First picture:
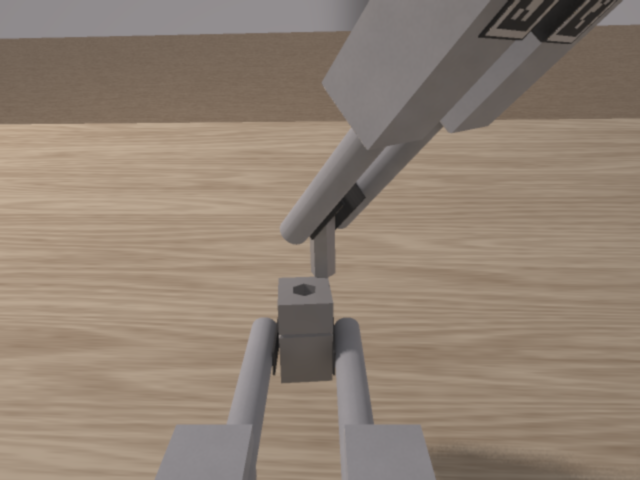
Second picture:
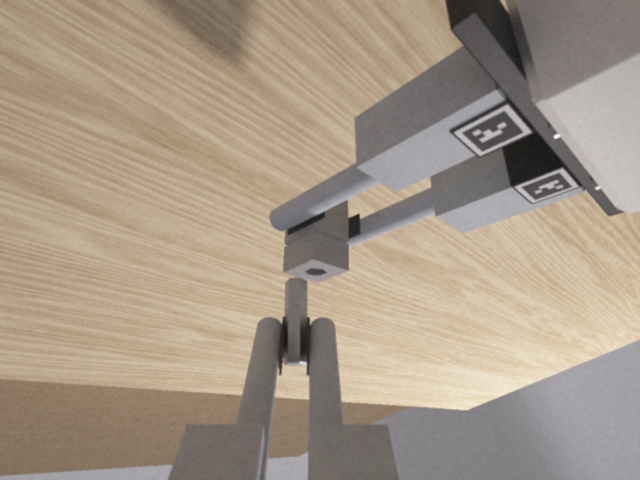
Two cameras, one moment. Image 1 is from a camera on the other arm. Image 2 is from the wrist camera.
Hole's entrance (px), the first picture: [304, 289]
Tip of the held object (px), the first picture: [323, 273]
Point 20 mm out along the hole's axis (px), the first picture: [303, 241]
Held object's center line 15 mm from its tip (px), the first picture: [322, 237]
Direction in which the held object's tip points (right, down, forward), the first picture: [0.03, 0.92, 0.39]
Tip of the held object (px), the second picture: [296, 280]
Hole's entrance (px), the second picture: [315, 272]
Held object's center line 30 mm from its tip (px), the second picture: [295, 352]
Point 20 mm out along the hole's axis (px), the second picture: [314, 317]
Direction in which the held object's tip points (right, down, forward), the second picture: [-0.01, -0.91, 0.41]
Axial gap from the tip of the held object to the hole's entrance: 4.6 mm
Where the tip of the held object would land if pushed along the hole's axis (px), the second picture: [296, 270]
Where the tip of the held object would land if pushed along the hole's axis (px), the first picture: [323, 284]
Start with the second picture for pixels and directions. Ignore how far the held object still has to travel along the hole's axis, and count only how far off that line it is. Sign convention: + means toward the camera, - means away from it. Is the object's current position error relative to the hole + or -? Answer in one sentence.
The error is +.
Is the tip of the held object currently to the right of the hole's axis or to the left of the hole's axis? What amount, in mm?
Left, 8.2 mm
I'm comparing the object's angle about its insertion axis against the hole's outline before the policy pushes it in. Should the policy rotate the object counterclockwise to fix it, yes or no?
No.
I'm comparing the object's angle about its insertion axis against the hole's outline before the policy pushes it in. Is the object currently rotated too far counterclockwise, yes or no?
Yes.
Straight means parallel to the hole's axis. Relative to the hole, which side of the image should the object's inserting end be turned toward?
Right
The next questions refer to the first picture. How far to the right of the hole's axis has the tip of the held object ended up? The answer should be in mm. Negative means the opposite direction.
7.3
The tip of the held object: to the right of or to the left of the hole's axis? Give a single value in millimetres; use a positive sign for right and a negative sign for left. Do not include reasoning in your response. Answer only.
7.3
